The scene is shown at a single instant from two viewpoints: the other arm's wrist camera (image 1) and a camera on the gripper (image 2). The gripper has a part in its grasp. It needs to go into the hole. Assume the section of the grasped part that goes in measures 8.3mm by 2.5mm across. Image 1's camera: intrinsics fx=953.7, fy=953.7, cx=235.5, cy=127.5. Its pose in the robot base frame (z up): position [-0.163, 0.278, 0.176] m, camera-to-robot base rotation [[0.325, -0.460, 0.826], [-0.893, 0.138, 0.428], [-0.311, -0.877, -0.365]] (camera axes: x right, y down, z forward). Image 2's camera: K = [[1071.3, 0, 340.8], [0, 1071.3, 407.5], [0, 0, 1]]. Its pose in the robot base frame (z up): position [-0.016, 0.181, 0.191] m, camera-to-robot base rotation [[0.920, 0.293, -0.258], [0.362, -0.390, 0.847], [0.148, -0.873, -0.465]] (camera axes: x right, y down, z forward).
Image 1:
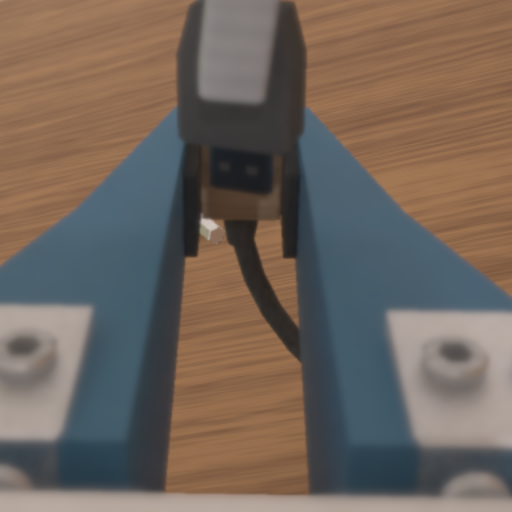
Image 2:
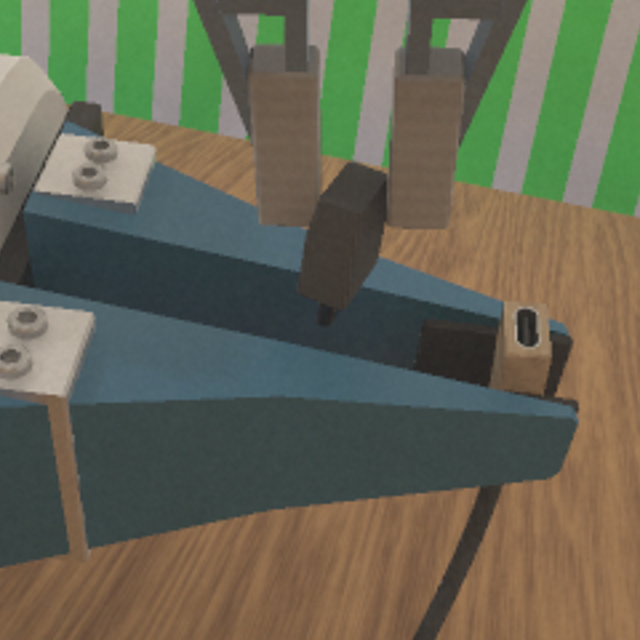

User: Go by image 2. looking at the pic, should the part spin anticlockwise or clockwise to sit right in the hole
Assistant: anticlockwise

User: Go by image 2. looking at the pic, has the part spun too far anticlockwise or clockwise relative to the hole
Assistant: clockwise

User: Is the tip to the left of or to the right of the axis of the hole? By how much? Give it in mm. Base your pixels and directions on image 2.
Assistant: 31 mm left

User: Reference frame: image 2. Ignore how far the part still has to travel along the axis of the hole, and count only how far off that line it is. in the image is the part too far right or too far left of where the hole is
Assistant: too far left

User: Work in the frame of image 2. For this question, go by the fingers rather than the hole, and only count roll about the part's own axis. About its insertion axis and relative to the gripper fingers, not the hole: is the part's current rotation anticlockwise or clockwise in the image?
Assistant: clockwise
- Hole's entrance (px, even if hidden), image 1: [242, 82]
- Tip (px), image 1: [240, 188]
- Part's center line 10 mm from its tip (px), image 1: [241, 115]
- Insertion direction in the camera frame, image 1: [-0.01, 0.87, 0.49]
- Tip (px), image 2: [331, 312]
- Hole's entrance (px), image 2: [527, 327]
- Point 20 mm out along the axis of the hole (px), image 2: [546, 223]
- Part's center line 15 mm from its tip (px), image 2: [345, 236]
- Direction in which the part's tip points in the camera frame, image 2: [-0.15, 0.68, 0.72]
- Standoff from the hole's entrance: 0 mm
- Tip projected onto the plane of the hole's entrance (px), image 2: [331, 314]
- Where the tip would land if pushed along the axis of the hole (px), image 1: [240, 191]
